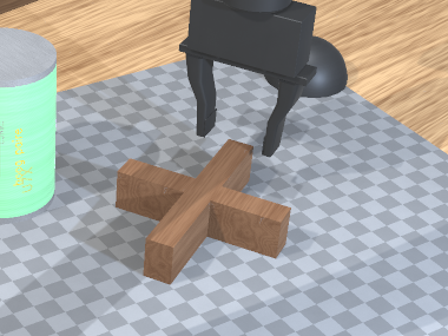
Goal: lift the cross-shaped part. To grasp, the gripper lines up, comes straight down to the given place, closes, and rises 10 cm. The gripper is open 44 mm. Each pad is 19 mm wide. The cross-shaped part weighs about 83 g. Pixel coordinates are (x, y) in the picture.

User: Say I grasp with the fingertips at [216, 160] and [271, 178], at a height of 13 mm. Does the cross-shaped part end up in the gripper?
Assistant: Yes.
